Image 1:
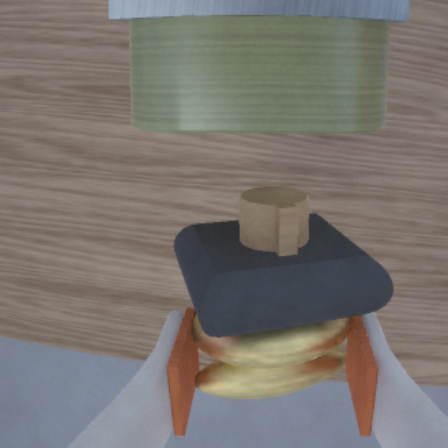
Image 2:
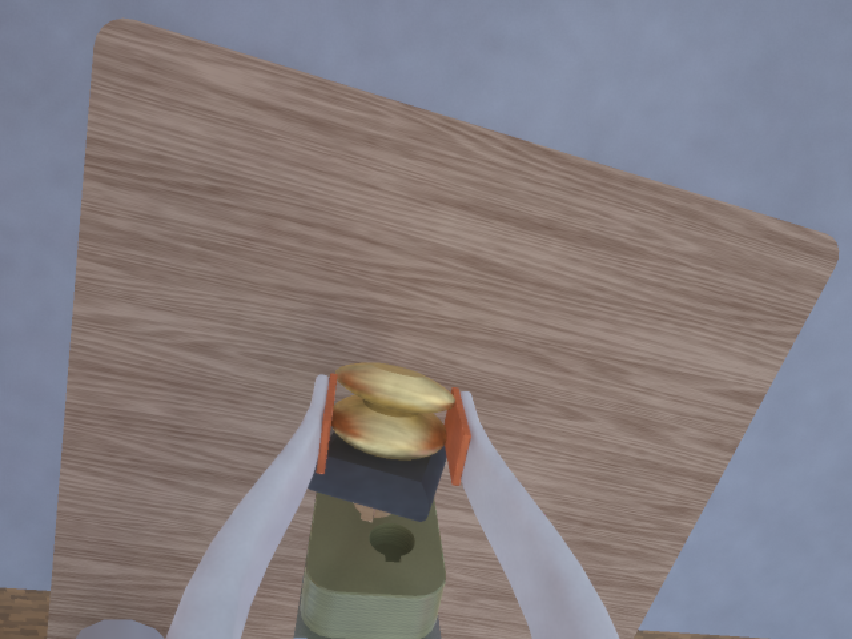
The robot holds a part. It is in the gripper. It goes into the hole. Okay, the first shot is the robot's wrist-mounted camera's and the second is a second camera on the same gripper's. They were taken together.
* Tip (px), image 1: (274, 195)
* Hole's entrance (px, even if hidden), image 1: (234, 114)
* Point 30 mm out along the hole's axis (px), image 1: (235, 247)
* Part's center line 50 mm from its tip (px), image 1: (273, 387)
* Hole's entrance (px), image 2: (392, 539)
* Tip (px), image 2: (374, 503)
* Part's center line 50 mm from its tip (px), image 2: (397, 372)
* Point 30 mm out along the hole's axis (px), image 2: (405, 469)
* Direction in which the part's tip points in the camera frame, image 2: [-0.17, 0.93, 0.33]
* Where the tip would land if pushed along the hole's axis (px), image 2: (368, 542)
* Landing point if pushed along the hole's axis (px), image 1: (275, 116)
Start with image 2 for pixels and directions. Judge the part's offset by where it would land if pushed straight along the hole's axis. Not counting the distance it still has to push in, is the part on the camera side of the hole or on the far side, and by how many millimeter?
On the camera side, 3.6 mm.
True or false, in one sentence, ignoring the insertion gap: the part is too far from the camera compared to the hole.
False, it is not too far from the camera.
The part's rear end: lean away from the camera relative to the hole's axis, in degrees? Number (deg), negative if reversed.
0
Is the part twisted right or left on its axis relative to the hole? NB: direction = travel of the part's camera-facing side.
Left
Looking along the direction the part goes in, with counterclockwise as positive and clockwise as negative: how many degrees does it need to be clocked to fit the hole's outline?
17°
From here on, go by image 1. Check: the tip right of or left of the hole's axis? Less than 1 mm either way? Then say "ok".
Right
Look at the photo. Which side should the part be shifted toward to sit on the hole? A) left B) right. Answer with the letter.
A
